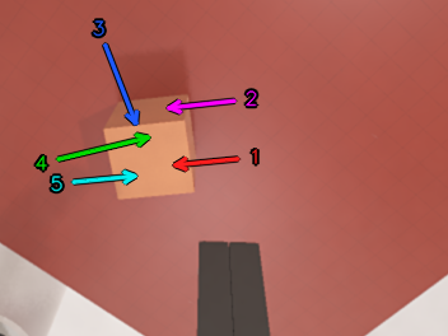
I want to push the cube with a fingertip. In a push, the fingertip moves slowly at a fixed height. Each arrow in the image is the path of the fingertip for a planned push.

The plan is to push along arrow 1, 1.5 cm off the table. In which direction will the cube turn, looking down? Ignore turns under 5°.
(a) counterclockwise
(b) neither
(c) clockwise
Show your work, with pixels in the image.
The push goes from (237, 159) to (175, 165).
In the image, it goes mostly left.
The center of mass is at (154, 144). Projected to the push's height, it's at (156, 138).
The push's line passes below the center of mass.
Pushing left, below the center of mass, turns it clockwise.
Answer: c
